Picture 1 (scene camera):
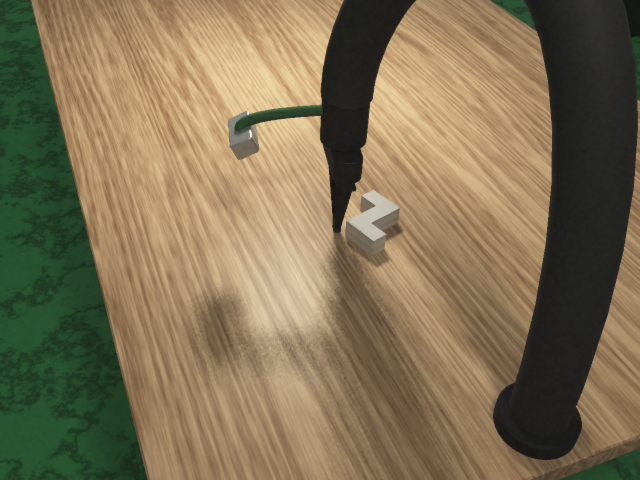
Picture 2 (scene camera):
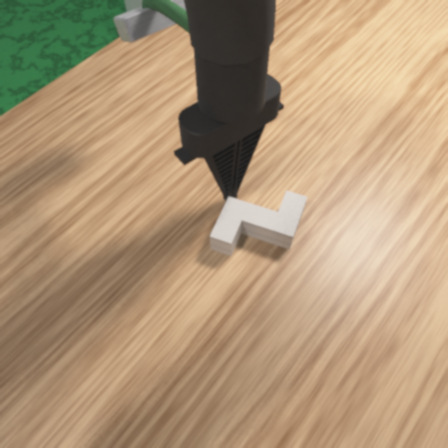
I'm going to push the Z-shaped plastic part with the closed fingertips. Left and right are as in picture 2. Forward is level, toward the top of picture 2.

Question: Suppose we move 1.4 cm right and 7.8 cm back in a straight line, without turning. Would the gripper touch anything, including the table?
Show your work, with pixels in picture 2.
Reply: Path of the gripper's tip: [230, 197] to [243, 256]
Height above the table: 0.4 cm to 0.4 cm
After 0.6 cm, a finger hits the Z-shaped plastic part at [228, 196].
Answer: Yes.
